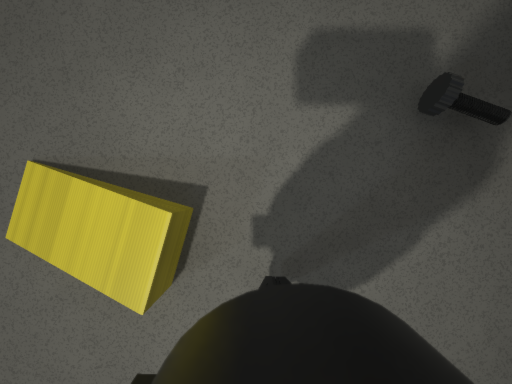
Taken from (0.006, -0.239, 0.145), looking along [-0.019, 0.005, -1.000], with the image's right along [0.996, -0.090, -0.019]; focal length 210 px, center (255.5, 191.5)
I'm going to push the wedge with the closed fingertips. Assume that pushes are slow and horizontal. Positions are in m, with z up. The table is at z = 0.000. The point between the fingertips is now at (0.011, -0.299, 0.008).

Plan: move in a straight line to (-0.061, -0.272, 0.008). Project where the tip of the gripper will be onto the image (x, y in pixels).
(163, 251)

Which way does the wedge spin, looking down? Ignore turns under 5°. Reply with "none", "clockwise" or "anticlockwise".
none

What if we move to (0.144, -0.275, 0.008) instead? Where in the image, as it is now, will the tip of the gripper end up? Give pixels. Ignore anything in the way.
(478, 229)

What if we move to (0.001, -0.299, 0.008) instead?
(260, 285)

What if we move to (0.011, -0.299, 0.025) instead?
(277, 298)
